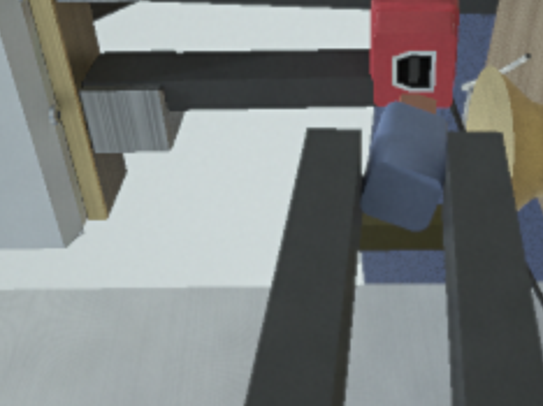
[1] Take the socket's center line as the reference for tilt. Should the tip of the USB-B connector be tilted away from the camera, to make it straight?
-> No

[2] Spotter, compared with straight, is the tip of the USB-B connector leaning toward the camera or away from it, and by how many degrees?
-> Away from the camera, 10°

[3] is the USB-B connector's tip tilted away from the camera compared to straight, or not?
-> yes

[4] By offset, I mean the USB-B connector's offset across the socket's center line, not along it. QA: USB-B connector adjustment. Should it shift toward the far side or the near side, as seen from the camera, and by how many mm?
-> Far side, 1.6 mm

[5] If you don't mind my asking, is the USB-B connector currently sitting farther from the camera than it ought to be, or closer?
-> closer

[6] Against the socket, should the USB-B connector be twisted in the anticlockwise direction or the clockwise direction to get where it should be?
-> anticlockwise

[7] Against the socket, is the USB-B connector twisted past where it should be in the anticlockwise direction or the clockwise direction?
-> clockwise

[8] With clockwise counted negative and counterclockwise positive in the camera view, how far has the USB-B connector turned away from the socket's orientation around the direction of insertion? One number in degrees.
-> -18°

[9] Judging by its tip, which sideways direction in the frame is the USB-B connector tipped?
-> Right

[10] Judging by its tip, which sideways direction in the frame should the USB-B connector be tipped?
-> Left

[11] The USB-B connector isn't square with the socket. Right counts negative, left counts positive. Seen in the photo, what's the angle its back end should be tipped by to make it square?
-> -3°
